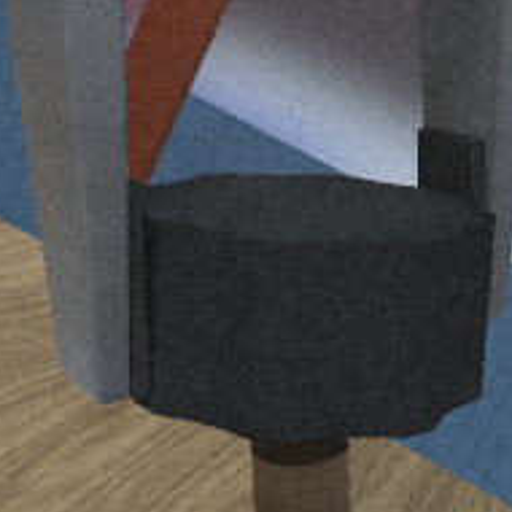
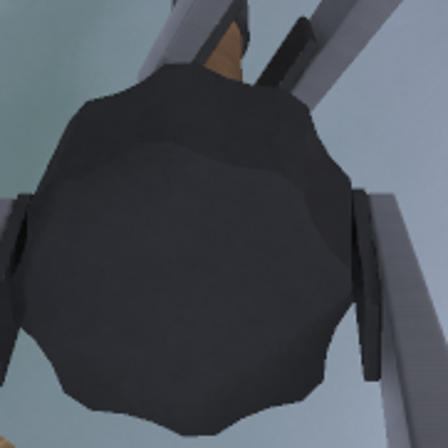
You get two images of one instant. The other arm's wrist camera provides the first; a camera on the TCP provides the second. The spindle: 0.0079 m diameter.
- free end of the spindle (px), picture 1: (299, 444)
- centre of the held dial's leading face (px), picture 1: (302, 378)
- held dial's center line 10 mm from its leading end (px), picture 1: (309, 256)
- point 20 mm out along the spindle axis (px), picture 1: (288, 203)
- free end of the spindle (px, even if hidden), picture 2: (205, 168)
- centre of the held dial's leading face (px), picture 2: (199, 198)
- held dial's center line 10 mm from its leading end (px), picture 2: (185, 264)
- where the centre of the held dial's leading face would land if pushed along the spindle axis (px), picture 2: (201, 166)
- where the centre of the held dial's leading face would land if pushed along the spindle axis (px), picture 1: (305, 444)
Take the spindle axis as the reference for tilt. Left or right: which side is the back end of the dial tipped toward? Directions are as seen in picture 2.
Left
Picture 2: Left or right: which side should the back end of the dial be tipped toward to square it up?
Right
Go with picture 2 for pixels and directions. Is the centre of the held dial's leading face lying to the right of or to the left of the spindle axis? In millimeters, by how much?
0 mm
